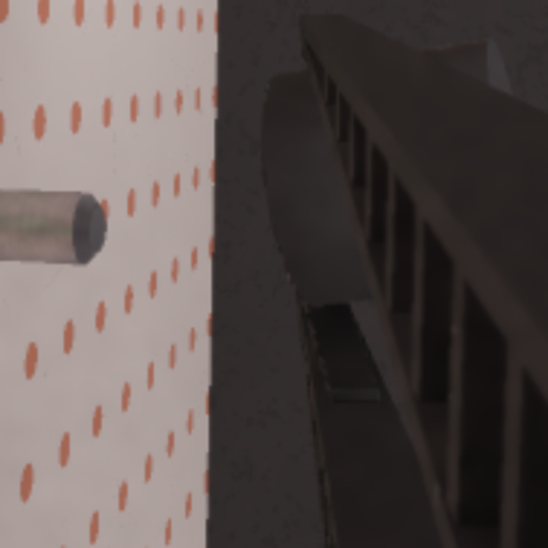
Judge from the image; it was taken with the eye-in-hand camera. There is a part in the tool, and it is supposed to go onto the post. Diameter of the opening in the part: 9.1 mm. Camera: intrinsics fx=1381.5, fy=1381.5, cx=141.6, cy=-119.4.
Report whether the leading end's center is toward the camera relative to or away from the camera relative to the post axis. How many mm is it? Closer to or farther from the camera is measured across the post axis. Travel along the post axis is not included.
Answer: 13 mm away
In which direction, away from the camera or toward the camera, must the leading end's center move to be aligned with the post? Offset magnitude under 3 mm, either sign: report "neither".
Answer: toward
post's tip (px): [98, 229]
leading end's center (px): [295, 187]
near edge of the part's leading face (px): [263, 184]
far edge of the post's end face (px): [106, 229]
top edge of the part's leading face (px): [279, 74]
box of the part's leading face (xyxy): [259, 74, 327, 306]
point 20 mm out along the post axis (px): [308, 238]
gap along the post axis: 15 mm
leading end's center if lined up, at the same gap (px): [256, 236]
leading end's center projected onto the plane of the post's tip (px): [150, 182]
